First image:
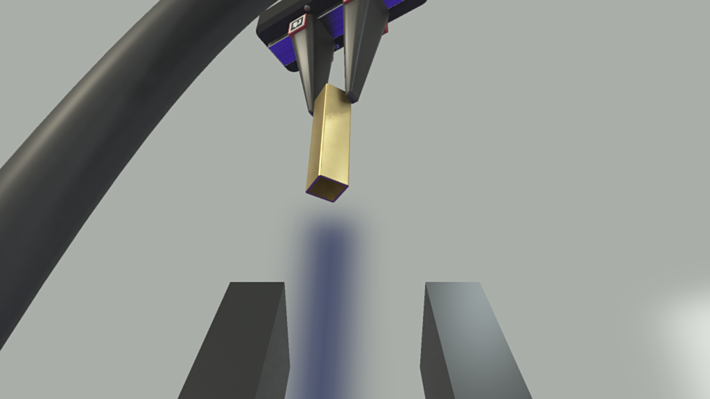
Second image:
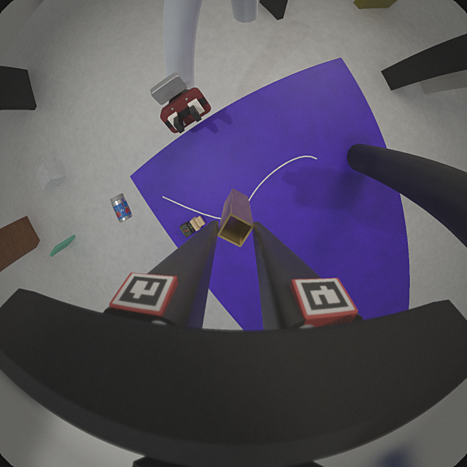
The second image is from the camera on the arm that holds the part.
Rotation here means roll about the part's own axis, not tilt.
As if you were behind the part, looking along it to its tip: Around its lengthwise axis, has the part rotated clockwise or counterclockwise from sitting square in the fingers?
Clockwise

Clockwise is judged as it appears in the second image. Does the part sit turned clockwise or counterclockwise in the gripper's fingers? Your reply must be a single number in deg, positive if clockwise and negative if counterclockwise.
28

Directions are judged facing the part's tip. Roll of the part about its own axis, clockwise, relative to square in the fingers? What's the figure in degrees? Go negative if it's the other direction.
-28

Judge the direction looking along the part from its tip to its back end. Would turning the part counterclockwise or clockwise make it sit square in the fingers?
Clockwise
